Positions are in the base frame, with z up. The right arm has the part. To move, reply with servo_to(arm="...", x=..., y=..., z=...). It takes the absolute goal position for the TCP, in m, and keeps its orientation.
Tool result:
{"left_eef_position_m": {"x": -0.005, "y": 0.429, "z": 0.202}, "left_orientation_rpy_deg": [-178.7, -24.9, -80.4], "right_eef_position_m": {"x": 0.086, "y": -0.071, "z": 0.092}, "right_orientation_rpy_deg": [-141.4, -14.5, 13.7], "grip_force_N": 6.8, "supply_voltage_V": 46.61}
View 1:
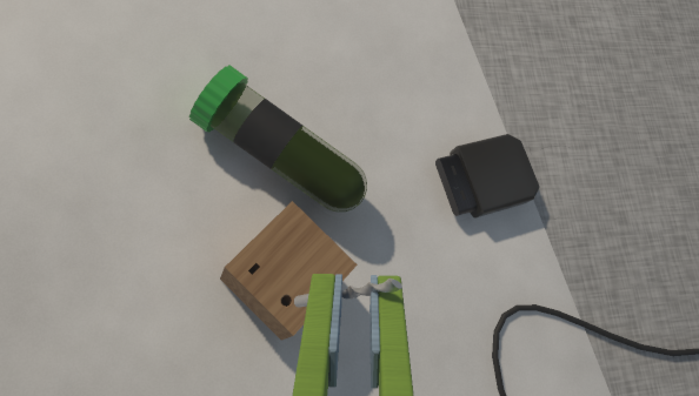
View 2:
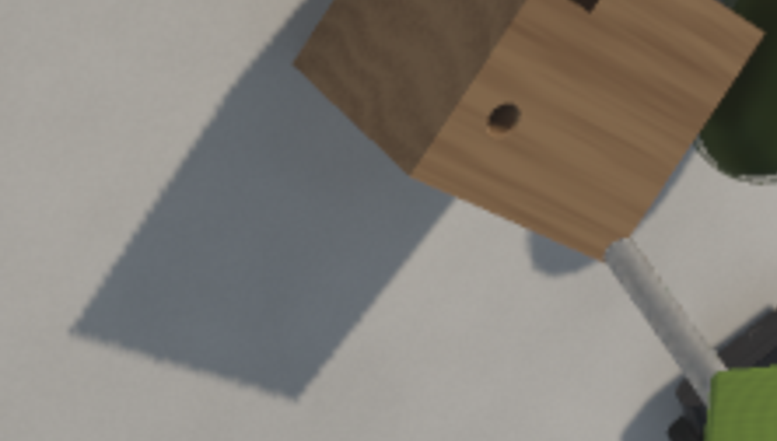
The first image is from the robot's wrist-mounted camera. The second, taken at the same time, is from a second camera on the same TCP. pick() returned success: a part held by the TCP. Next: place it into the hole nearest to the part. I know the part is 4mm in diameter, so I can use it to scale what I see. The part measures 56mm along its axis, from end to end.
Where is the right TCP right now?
{"x": 0.086, "y": -0.071, "z": 0.092}
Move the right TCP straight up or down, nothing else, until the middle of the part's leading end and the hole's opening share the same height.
servo_to(arm="right", x=0.086, y=-0.071, z=0.062)
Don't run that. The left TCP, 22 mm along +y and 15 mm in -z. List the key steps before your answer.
Now at {"x": -0.005, "y": 0.429, "z": 0.202}
Move by {"x": 0.000, "y": 0.022, "z": -0.015}
x: -0.005 + 0.000 = -0.005
y: 0.429 + 0.022 = 0.451
z: 0.202 - 0.015 = 0.187
Answer: servo_to(arm="left", x=-0.005, y=0.451, z=0.187)
